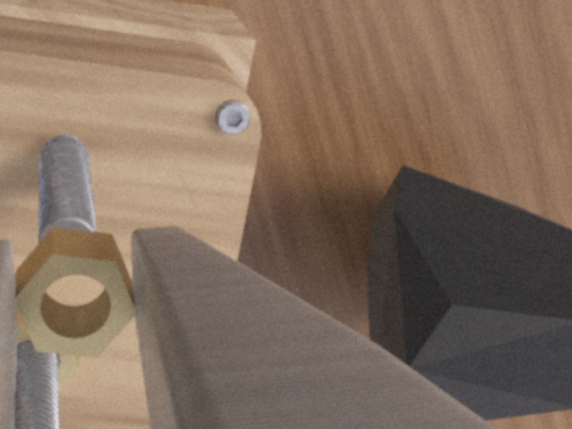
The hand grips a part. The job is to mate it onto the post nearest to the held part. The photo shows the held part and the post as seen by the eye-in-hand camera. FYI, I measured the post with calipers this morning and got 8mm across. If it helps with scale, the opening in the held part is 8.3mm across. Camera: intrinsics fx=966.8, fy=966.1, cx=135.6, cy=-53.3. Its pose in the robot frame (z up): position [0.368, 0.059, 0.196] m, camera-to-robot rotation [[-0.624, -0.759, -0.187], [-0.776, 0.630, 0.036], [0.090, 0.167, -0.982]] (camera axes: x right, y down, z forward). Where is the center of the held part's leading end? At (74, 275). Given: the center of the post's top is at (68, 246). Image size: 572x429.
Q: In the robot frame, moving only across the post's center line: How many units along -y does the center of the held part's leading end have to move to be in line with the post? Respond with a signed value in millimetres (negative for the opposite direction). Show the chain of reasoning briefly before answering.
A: Move right ≈ -0.6 mm, along [-0.60, -0.80, 0.00]
Move farther from the camera ≈ -1.3 mm, along [-0.80, 0.60, 0.00]
y: -0.6 × -0.8 + -1.3 × 0.6 = -0.3 mm
Answer: 0.3
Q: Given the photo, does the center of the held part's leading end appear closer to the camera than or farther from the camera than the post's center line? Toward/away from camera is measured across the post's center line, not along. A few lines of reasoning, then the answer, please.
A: Leading end at (74, 275), post at (68, 246)
Gap along the axis ≈ 5.3 mm
Pushed straight on, it lands at (73, 255)
Its miss has a component of 9.4 px farther from the camera
Scale that way ≈ 7.15 px/mm
Offset = 9.4 / 7.15 = 1.3 mm
Answer: farther
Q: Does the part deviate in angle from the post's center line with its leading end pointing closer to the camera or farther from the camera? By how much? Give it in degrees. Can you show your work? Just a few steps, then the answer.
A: If it were straight, the part would be seen about 28° from end-on
It's seen about 31° from end-on
Its back end leans 31 - 28 = 3° farther from the camera, so its leading end points closer to the camera
Answer: closer, 3 degrees
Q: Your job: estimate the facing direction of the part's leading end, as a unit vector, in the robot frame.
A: [0.03, -0.04, -1.00]
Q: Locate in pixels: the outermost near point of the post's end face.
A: (66, 218)
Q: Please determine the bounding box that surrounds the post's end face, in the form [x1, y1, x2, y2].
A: [38, 218, 97, 273]
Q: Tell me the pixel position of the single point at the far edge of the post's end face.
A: (69, 273)
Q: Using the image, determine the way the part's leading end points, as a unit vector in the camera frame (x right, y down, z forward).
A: [-0.08, -0.21, 0.97]
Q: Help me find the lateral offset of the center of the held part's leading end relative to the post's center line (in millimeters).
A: 1.5 mm
